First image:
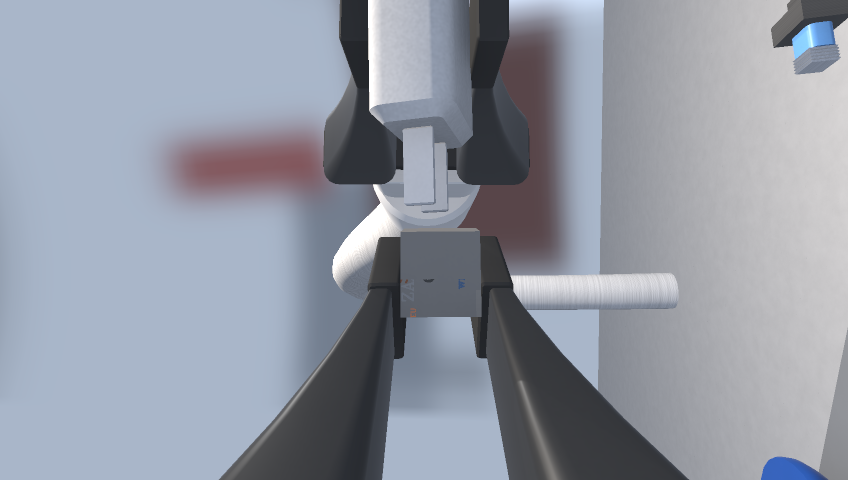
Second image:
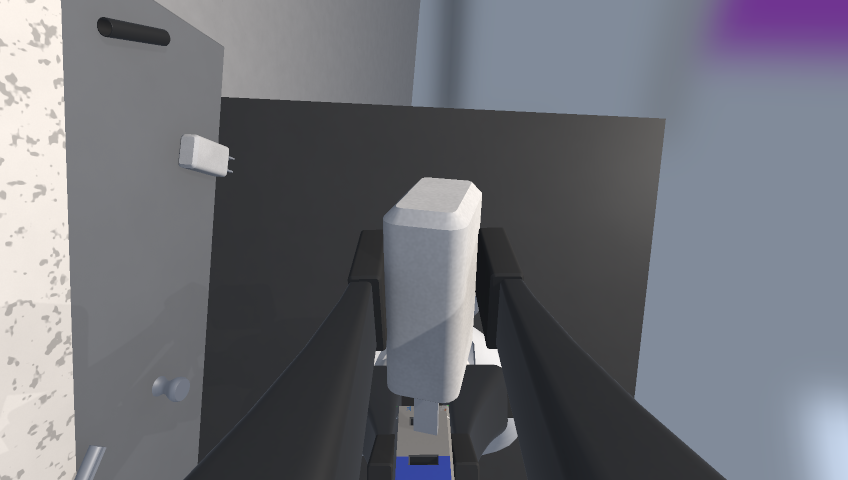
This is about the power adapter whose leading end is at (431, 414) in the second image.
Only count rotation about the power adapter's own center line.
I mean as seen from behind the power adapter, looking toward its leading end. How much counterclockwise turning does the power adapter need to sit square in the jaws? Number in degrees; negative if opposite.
+15
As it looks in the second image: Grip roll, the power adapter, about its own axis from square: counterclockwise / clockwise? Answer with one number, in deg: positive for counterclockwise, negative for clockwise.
-15
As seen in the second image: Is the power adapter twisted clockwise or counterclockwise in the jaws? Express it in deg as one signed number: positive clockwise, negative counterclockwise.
+15
